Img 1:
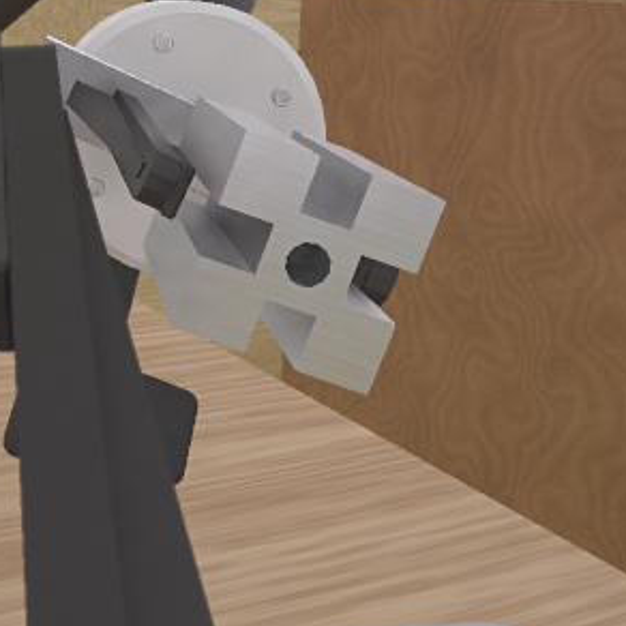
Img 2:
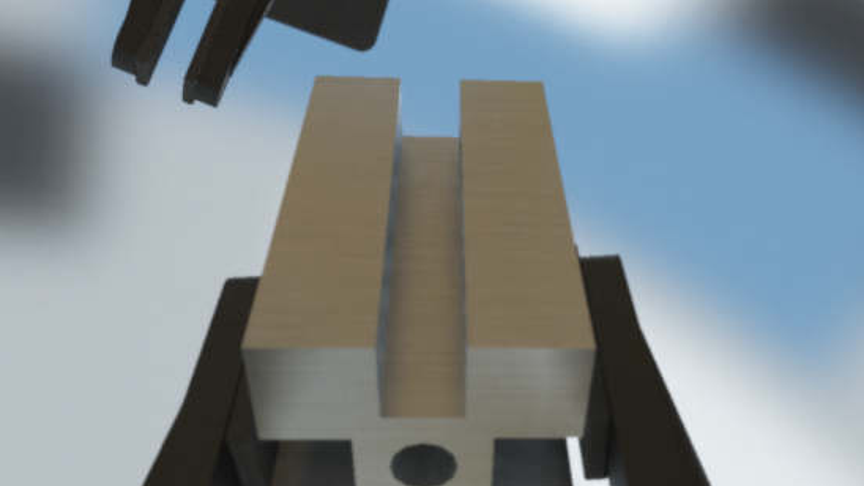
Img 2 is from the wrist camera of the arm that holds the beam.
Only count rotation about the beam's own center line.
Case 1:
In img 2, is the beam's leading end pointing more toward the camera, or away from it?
away

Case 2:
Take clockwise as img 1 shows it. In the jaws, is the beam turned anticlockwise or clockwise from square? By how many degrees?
anticlockwise, 5°

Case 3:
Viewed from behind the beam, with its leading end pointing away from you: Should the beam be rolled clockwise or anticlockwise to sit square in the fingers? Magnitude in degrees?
anticlockwise, 5°
